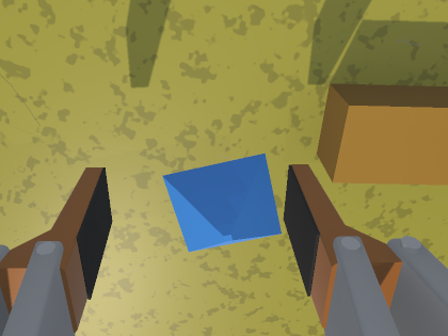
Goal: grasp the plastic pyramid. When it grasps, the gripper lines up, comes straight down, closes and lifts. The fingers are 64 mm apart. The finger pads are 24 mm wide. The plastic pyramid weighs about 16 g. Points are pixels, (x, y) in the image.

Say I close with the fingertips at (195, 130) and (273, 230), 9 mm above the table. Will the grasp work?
No.
